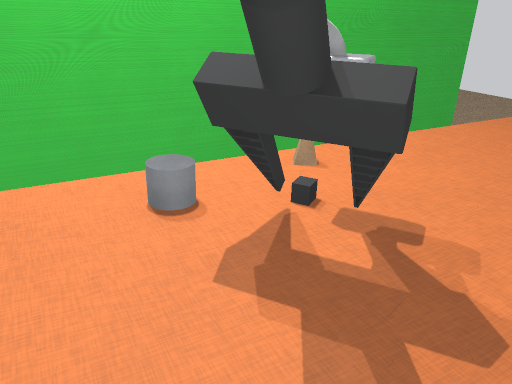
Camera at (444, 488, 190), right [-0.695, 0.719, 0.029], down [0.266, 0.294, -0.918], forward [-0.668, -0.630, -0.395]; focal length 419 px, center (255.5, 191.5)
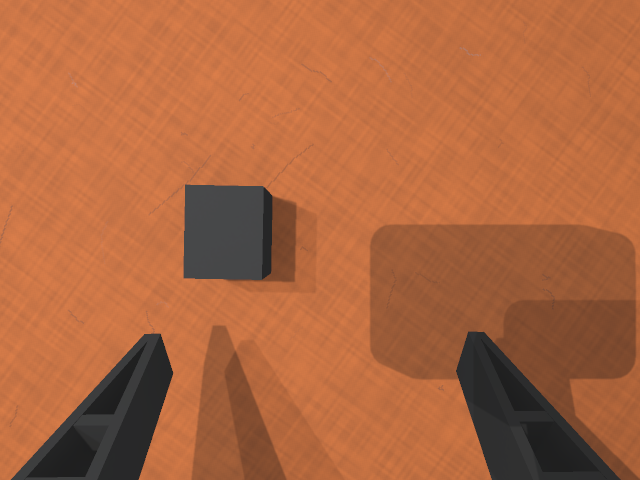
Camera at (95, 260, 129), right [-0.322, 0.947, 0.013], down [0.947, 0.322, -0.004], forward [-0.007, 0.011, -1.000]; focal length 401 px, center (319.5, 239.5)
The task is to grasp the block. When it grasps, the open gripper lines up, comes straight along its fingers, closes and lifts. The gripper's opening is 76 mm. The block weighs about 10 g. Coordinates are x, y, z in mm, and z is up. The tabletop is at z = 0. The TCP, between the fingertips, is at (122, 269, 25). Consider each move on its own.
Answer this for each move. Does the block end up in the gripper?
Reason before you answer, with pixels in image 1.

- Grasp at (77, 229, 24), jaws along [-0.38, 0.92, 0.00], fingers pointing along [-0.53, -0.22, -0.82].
Open fingertips: (280, 167) and (346, 178)
Their height above the table: 24 mm
Way in: clear.
Between the pads: nothing. They close 2 mm to the side of it.
Answer: No.

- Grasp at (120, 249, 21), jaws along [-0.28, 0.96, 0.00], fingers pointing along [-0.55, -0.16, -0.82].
Open fingertips: (270, 183) and (338, 198)
Their height above the table: 21 mm
Way in: clear.
Between the pads: nothing. They close 6 mm short of it.
Answer: No.
